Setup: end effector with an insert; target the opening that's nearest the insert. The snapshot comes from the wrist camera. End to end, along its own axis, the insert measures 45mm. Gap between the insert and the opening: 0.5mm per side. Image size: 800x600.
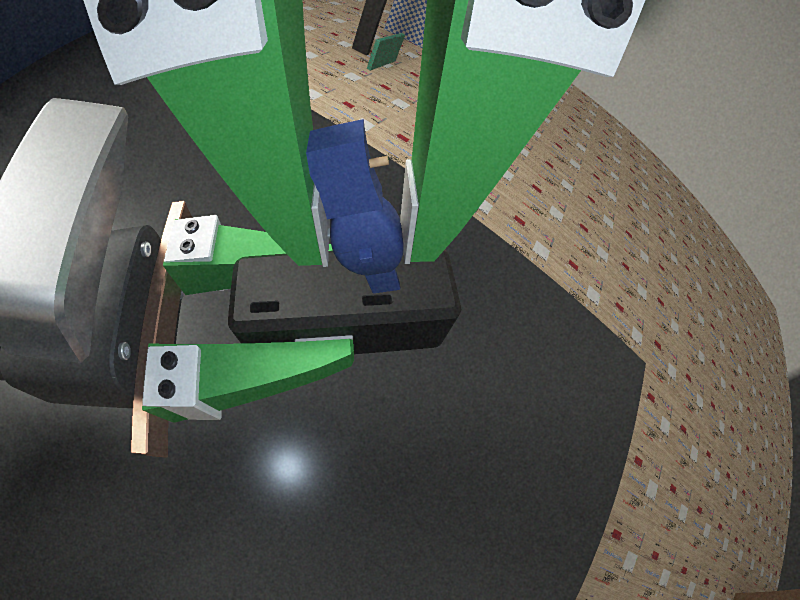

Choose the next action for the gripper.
Tilt the insert's tail end 15° right, pivoting on its leading end. Roll it 3° counterclockwise, as seen from its tail end. Shift the insert 2 mm left and 1 mm farther from the camera. Then guide it straight in.
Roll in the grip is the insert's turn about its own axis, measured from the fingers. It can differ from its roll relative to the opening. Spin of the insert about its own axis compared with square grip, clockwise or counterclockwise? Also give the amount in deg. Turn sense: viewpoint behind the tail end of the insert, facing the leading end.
0°
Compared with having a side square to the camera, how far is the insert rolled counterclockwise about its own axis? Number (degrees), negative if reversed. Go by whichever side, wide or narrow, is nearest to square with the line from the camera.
-14
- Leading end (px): (386, 288)
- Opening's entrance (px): (377, 299)
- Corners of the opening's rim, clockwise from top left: (362, 296), (391, 294), (392, 303), (363, 305)
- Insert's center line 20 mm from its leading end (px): (367, 237)
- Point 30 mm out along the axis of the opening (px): (387, 228)
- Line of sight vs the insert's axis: 32°
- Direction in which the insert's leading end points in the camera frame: [0.15, 0.47, 0.87]
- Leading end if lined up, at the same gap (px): (379, 282)
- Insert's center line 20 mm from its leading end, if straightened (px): (395, 237)
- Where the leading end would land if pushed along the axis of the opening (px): (383, 305)
